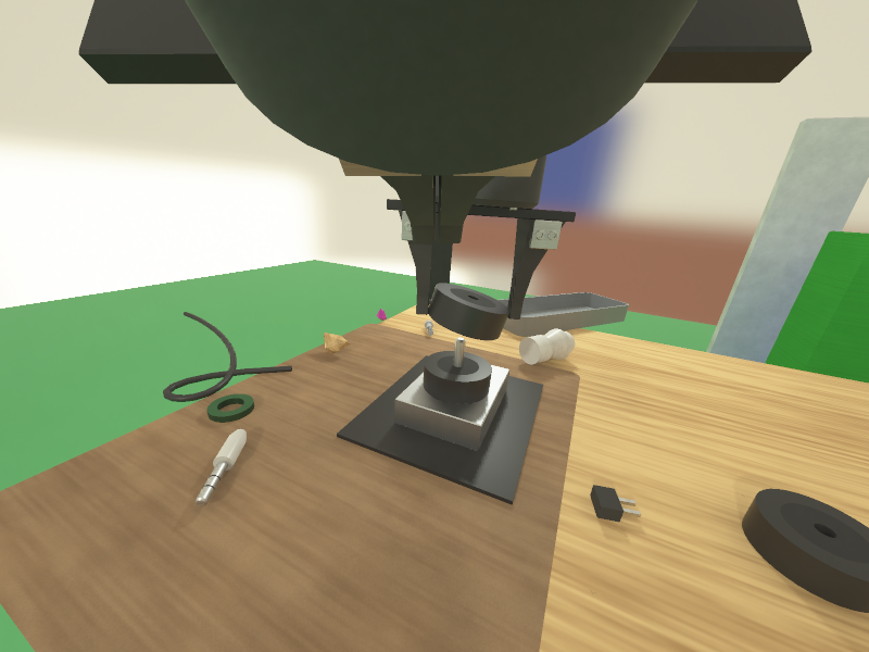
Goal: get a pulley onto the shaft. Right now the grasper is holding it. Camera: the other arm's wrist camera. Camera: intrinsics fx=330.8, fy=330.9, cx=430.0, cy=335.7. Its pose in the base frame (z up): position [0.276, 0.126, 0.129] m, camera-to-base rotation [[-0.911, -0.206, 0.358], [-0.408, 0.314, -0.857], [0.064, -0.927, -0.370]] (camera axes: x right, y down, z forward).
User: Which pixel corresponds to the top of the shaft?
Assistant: x=460, y=338

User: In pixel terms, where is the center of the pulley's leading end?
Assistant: x=463, y=323

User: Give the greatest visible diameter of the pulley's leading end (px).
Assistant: 76

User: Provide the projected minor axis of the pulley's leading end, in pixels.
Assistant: 22

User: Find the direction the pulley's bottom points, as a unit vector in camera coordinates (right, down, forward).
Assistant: [-0.30, 0.88, 0.36]

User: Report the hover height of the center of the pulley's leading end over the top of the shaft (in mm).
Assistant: 18.5

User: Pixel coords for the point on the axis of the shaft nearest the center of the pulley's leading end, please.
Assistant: x=463, y=316

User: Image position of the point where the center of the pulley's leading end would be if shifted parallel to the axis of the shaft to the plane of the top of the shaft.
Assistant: x=460, y=346

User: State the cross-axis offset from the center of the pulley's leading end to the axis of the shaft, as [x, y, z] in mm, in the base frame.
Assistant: [5.1, -14.1, 0.0]

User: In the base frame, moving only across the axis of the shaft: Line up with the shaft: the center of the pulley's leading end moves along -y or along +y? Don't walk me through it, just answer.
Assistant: -y

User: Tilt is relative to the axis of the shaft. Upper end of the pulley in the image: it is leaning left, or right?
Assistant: right

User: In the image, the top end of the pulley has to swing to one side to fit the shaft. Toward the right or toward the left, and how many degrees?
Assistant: Toward the left, 14°

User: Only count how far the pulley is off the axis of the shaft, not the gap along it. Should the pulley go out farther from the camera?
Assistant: Yes

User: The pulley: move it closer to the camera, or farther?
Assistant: Farther

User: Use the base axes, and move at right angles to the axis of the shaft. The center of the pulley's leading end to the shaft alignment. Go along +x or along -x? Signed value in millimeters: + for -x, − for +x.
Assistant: -5.1

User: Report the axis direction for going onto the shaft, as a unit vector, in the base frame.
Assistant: [0.00, 0.00, -1.00]
